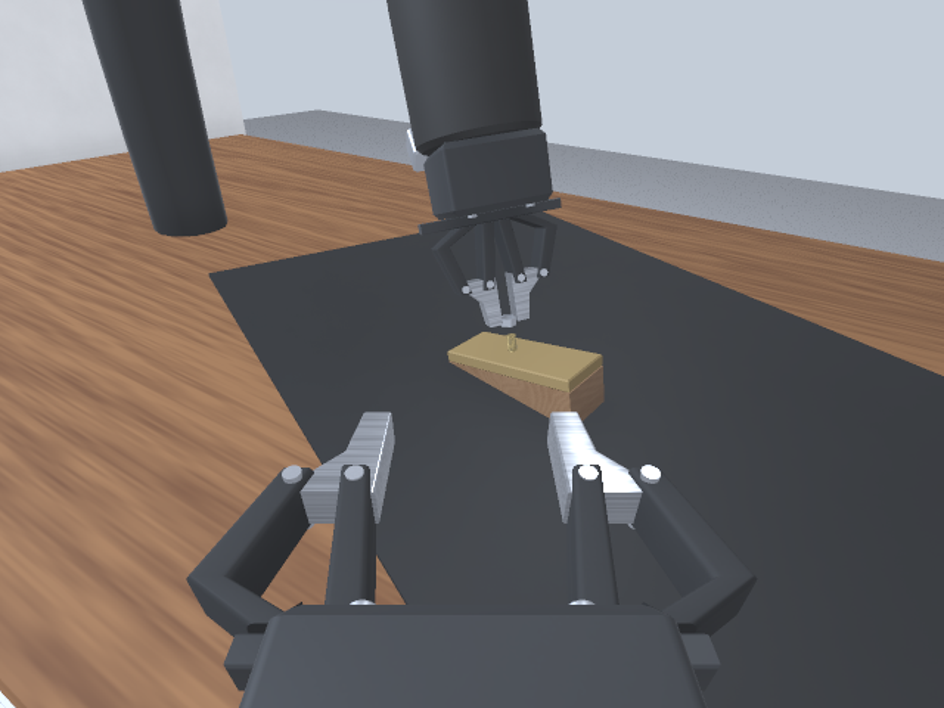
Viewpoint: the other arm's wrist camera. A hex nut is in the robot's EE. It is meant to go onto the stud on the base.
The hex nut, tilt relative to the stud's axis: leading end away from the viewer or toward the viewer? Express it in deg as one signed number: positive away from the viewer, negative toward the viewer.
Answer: -2
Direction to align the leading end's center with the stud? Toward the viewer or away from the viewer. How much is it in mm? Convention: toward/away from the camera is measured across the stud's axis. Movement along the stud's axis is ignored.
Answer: Unclear from this view: somewhere between 10.0 mm toward and 1.0 mm away. I'd look again from closer, or from another side.
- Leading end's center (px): (507, 324)
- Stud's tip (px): (511, 335)
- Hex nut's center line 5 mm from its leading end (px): (507, 317)
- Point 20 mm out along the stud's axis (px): (507, 305)
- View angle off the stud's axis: 68°
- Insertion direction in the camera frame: [0.14, 0.90, 0.42]
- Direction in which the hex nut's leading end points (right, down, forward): [0.07, 0.91, 0.40]
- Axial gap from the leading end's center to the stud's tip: 7.0 mm
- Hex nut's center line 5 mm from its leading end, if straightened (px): (506, 317)
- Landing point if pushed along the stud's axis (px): (508, 335)
